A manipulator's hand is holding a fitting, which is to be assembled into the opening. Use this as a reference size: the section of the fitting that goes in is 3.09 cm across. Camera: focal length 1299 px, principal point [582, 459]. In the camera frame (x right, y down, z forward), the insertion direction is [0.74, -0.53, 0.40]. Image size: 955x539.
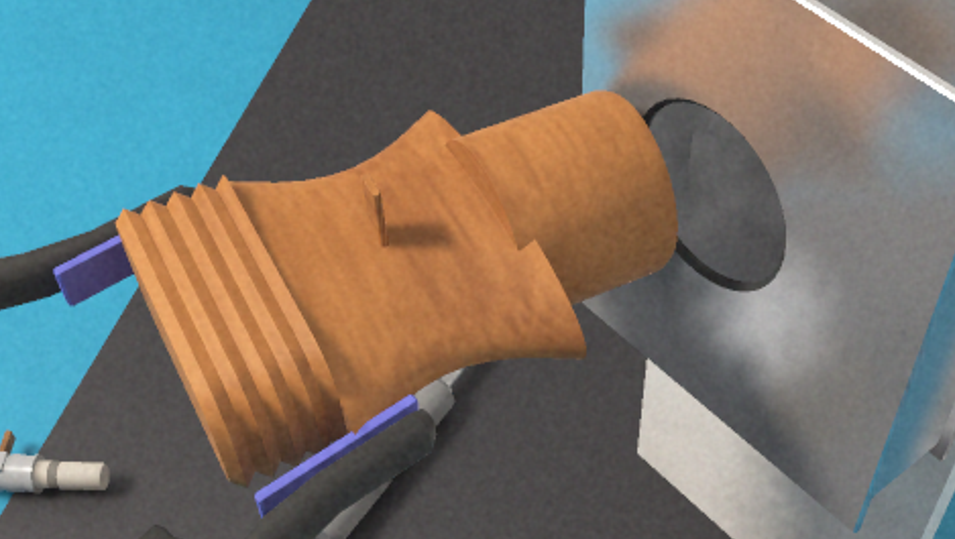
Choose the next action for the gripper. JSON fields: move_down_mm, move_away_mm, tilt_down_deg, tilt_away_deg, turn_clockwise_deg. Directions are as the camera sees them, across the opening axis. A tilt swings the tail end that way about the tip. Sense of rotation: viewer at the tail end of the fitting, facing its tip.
{"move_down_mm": 8.8, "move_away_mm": -10.7, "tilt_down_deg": 10, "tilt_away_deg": -9, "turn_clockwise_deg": 0}
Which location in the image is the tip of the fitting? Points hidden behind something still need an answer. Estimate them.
[631, 180]
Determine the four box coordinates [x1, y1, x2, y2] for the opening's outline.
[639, 104, 781, 286]
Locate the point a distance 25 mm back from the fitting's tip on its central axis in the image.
[495, 230]
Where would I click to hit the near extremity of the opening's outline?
[760, 167]
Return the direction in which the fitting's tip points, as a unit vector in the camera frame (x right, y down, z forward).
[0.88, -0.38, 0.28]
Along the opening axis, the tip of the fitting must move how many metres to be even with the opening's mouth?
0.0036 m
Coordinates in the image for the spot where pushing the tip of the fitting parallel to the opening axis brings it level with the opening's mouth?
[647, 170]
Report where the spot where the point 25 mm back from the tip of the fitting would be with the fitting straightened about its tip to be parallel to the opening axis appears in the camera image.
[515, 251]
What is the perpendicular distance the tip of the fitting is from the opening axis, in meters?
0.0139
